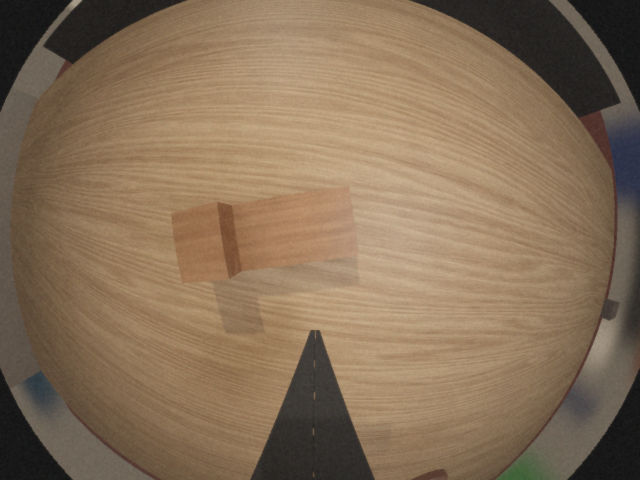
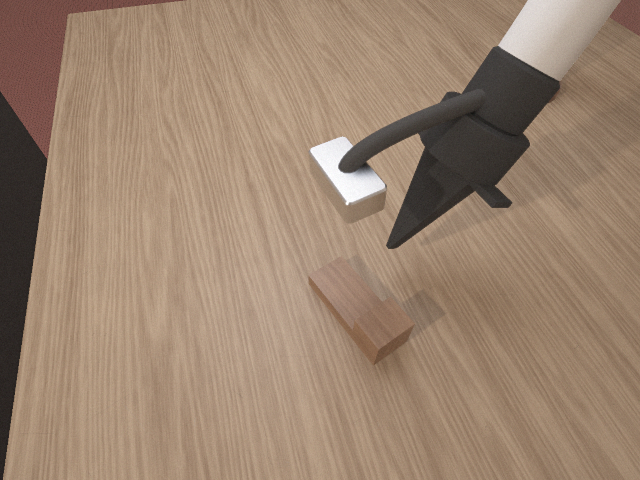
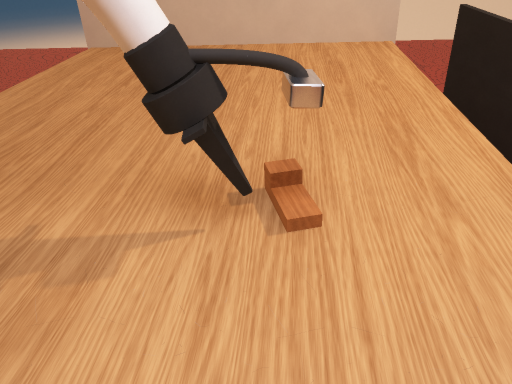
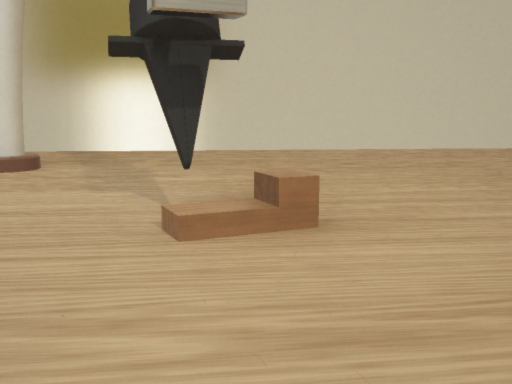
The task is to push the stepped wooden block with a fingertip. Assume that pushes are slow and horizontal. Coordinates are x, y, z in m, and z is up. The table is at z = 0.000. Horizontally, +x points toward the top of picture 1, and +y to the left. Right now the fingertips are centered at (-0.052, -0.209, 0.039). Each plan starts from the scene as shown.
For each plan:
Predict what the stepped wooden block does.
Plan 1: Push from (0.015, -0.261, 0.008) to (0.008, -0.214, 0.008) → It slides along with almost no turn.
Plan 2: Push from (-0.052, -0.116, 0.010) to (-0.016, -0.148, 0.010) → It slides, and turns clockwise by about 10° (seen from above).
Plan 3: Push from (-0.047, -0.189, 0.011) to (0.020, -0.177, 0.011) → It slides, and turns counterclockwise by about 40° (seen from above).
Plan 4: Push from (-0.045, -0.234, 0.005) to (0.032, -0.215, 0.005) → It slides, and turns counterclockwise by about 35° (seen from above).
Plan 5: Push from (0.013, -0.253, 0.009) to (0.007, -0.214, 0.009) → It slides along with almost no turn.
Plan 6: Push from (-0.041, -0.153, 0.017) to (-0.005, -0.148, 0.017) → It slides, and turns clockwise by about 20° (seen from above).
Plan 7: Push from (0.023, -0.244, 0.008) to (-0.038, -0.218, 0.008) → It slides, and turns clockwise by about 30° (seen from above).
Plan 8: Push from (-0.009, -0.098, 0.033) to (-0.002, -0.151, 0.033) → It slides along with almost no turn.
